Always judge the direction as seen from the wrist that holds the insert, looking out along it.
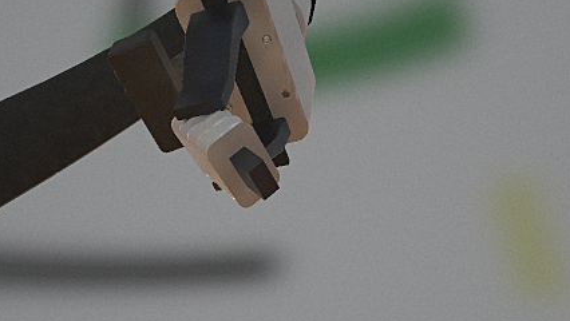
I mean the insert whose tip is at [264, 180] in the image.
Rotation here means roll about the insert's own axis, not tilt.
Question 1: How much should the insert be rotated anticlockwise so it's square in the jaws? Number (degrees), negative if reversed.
6
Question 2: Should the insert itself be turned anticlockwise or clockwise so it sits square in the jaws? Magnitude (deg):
6° anticlockwise
